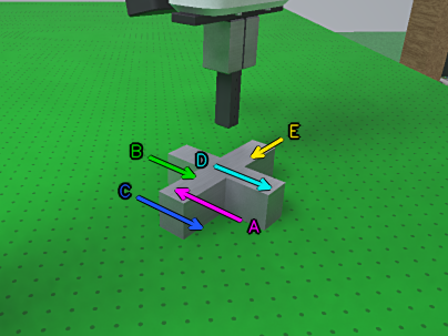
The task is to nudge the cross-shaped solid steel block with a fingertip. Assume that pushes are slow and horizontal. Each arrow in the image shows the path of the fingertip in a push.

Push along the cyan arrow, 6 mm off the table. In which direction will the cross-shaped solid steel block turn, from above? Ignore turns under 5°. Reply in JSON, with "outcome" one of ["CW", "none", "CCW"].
{"outcome": "CW"}
